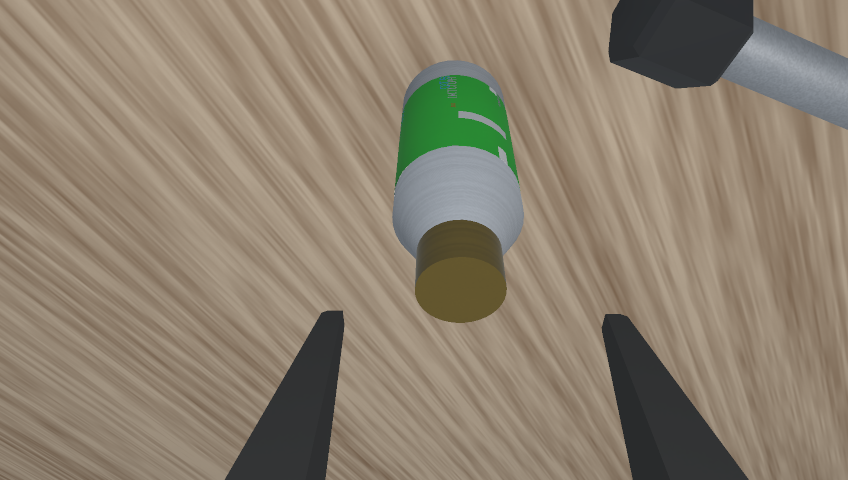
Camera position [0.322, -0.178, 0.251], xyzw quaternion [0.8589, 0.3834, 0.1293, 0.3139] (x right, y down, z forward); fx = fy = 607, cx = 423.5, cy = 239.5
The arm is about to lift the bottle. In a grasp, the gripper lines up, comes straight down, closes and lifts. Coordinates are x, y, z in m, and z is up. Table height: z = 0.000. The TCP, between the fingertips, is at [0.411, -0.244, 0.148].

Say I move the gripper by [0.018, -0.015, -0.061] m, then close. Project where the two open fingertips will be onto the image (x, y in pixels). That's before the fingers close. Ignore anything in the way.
[373, 235] and [557, 237]

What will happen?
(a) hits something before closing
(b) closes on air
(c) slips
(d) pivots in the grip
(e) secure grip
e

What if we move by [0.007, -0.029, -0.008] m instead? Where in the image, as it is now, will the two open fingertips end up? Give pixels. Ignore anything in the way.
[295, 356] and [520, 359]

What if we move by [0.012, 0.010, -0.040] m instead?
[411, 223] and [626, 225]

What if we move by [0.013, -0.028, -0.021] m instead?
[321, 331] and [533, 334]

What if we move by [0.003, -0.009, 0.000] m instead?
[328, 338] and [579, 341]
